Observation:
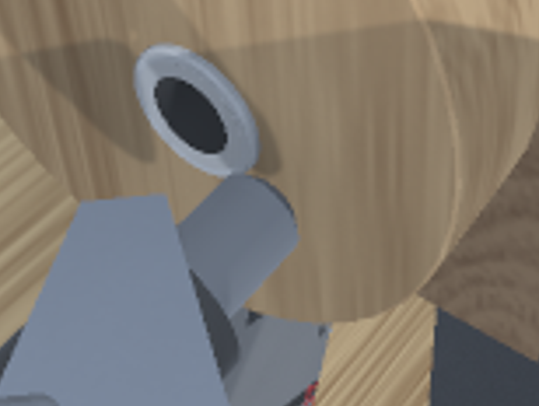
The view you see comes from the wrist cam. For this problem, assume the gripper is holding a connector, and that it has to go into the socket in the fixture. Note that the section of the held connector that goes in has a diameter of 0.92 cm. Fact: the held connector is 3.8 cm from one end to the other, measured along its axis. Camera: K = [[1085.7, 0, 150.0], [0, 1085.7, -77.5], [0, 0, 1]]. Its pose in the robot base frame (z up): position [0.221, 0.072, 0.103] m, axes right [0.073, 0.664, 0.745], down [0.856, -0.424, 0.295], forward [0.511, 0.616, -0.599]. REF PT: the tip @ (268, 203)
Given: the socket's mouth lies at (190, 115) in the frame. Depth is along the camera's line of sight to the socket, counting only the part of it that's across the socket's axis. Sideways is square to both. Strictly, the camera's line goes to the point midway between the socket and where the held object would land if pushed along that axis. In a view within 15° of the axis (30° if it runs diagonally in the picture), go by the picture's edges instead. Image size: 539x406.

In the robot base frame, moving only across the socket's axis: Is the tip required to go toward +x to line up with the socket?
no

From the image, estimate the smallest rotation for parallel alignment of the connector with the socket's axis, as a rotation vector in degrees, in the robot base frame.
[-2, 0, -1]

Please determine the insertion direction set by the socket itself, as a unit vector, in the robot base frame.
[-0.07, 1.00, 0.00]

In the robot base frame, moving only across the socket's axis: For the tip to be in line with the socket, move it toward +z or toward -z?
-z

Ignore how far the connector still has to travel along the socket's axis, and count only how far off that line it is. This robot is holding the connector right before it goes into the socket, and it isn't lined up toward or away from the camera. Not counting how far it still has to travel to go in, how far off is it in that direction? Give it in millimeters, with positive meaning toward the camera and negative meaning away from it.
+1.9 mm

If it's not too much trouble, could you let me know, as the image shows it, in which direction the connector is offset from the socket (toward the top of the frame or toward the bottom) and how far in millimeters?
Toward the bottom of the frame, 11.5 mm

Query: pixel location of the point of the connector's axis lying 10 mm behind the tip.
(202, 272)

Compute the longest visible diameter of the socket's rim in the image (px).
95 px

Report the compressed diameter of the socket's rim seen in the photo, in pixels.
48 px

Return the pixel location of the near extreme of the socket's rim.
(206, 96)

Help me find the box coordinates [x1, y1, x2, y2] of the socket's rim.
[154, 76, 227, 154]

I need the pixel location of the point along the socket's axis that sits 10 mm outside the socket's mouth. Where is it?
(124, 176)

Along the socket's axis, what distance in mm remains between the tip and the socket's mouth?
1.5 mm

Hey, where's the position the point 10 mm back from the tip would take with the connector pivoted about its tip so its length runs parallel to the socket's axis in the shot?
(204, 272)

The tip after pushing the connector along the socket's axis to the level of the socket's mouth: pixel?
(277, 193)
